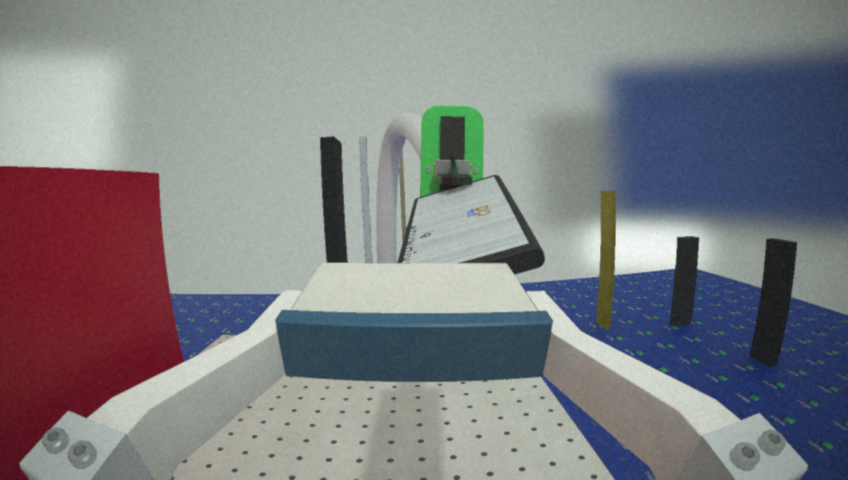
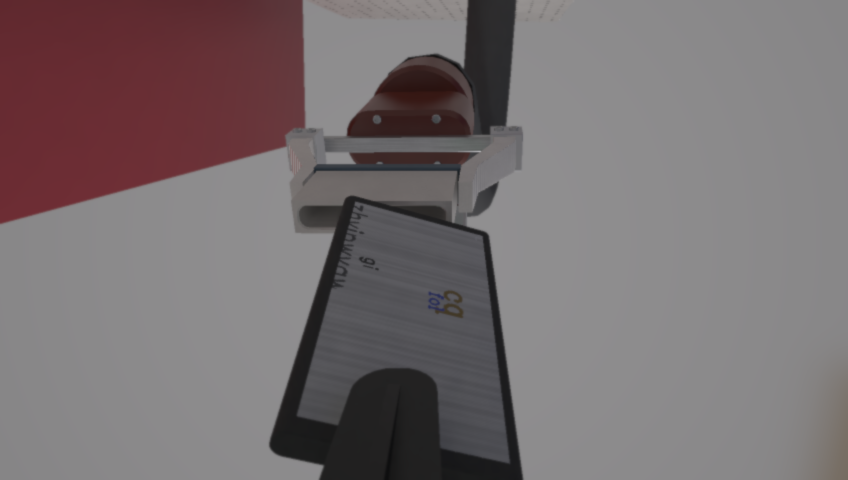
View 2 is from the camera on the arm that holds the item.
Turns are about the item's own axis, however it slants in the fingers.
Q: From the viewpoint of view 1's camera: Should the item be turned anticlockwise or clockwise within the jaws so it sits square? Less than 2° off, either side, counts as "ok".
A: Clockwise
